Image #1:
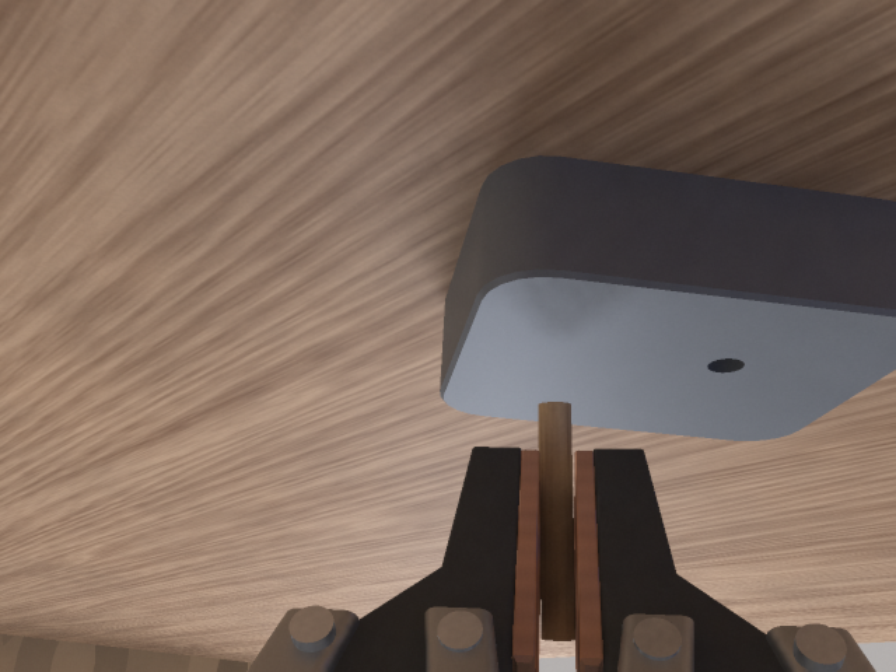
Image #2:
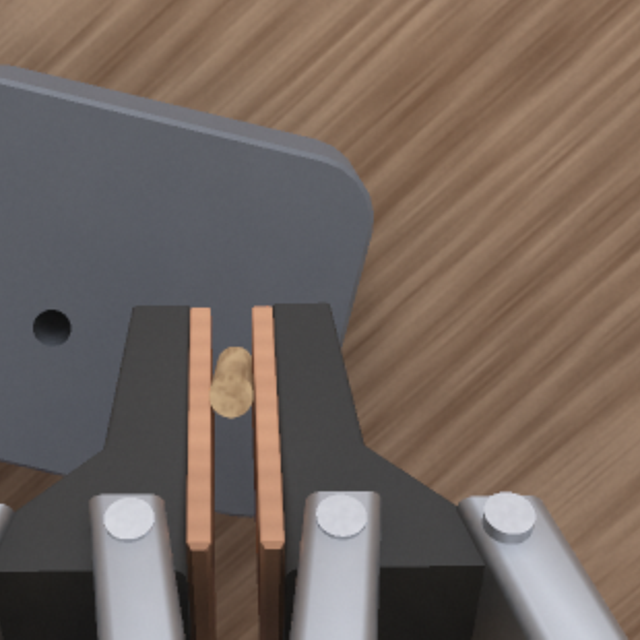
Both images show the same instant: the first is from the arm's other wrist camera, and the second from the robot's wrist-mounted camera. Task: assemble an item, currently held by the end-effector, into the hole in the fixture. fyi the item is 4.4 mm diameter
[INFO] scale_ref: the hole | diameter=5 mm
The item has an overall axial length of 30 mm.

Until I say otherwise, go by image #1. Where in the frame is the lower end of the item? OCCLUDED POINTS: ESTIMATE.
[554, 404]

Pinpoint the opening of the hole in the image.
[725, 365]

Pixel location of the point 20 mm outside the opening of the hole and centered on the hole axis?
[738, 508]

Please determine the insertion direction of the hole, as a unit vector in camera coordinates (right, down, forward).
[0.05, -0.91, 0.41]

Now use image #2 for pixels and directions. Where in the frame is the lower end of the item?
[235, 364]

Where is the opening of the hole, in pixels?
[52, 328]

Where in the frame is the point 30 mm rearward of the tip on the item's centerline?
[231, 395]

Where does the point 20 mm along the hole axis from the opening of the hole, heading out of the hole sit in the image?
[29, 376]

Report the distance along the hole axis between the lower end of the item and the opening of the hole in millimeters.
7.0 mm

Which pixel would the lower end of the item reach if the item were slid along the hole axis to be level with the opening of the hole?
[234, 347]

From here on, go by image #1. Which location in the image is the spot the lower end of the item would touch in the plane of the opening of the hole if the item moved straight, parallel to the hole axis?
[554, 356]

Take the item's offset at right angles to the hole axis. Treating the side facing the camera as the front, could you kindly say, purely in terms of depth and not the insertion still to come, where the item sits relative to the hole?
In front of it

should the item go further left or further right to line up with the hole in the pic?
further right

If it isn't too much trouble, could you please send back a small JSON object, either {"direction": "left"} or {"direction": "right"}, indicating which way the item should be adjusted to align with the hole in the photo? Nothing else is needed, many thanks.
{"direction": "right"}

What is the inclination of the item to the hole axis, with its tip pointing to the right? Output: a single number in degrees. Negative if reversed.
0

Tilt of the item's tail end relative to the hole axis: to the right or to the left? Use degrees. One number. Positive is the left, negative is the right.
0

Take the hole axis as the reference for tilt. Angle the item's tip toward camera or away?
away

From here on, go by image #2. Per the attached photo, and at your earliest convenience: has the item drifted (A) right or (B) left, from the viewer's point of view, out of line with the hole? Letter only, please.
A

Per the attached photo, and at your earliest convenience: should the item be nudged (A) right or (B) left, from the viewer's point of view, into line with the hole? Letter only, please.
B
